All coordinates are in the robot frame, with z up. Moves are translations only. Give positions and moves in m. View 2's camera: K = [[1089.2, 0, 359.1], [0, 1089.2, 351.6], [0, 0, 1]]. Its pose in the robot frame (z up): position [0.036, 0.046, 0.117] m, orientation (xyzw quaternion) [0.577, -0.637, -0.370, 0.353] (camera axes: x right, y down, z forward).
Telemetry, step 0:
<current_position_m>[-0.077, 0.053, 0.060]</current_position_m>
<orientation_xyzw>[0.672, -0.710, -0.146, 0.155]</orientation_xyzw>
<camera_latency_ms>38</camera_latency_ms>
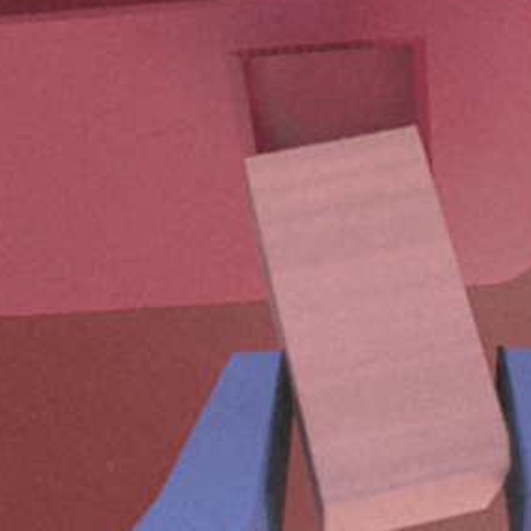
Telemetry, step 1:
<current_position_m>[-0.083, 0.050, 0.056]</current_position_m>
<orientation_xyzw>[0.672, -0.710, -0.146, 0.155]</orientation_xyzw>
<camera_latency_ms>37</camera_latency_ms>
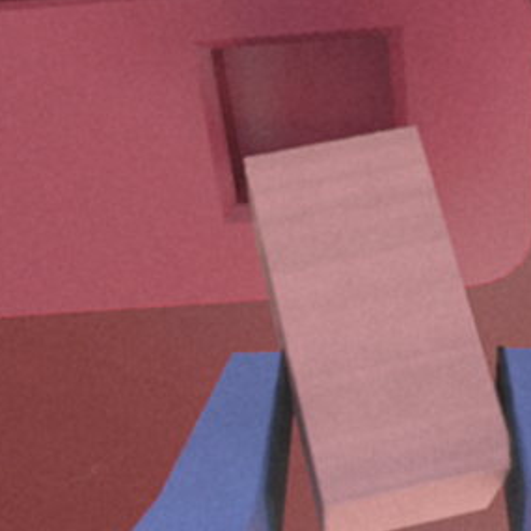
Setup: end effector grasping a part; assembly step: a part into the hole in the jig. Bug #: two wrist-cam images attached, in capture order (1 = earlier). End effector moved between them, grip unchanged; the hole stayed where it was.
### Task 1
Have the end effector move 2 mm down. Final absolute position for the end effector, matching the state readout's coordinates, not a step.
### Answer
[-0.083, 0.050, 0.054]
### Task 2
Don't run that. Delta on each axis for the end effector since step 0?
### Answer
[-0.006, -0.003, -0.004]
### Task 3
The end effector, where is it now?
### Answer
[-0.083, 0.050, 0.056]
